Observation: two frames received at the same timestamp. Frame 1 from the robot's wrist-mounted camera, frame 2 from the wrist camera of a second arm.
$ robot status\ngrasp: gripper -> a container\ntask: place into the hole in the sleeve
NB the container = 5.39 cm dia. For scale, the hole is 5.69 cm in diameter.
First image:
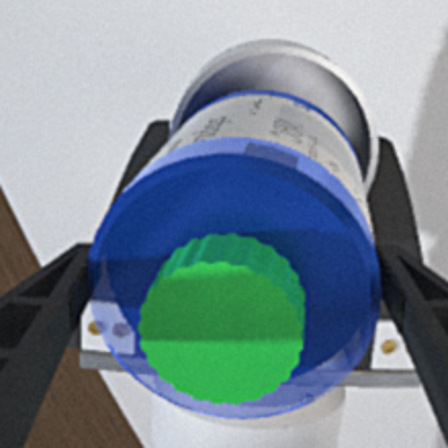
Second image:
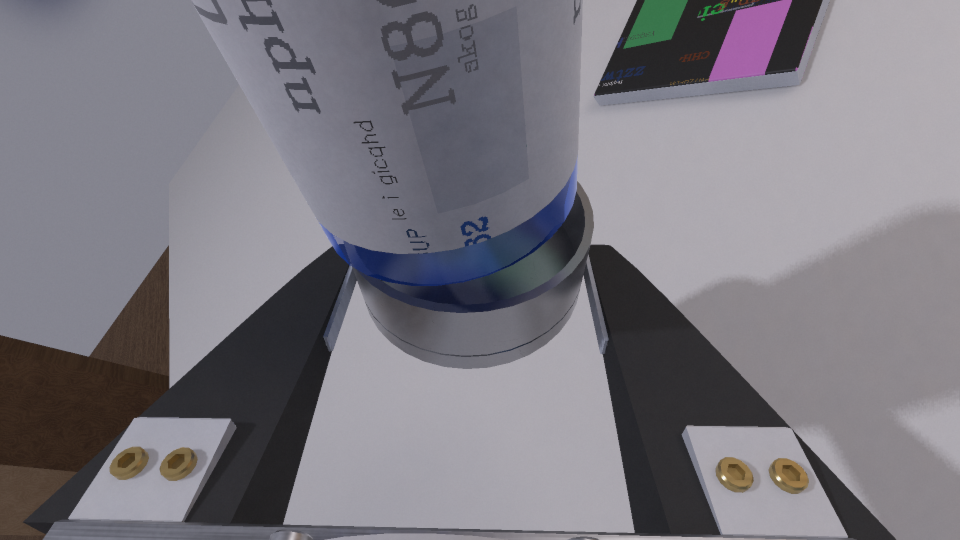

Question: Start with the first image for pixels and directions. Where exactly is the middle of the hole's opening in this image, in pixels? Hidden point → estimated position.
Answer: (274, 151)
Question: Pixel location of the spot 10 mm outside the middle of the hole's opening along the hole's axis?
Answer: (275, 160)
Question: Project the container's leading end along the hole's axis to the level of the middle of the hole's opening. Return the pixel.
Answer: (261, 174)
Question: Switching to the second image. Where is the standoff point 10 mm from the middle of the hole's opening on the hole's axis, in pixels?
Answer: (466, 178)
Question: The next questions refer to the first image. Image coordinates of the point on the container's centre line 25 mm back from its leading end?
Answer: (253, 217)
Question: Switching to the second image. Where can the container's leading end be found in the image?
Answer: (449, 193)
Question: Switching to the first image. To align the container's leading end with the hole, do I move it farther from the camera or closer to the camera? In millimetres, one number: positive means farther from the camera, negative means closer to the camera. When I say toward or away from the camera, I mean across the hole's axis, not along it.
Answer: -6.0
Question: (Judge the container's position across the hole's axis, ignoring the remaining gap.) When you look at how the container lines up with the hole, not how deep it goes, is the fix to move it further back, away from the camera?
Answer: No
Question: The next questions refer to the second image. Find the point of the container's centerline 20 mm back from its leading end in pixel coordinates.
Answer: (428, 109)
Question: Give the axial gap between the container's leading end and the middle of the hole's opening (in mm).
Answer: 11.4
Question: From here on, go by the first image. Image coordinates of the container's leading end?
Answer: (262, 185)
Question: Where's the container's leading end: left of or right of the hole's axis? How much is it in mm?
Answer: 4.7 mm left
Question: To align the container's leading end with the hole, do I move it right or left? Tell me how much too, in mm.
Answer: 4.7 mm right
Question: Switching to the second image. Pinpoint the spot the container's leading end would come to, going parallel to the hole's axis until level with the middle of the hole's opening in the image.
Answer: (453, 231)
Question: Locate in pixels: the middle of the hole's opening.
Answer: (468, 211)
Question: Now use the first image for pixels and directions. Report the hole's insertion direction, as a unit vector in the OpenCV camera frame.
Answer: [0.00, -0.24, 0.97]
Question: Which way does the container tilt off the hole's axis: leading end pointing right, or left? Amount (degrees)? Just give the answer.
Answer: 7° right
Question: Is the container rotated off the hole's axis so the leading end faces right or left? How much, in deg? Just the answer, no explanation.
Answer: 7° right
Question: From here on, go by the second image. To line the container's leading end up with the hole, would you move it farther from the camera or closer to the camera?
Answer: Farther
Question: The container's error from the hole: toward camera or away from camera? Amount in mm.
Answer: Toward camera, 6.6 mm.
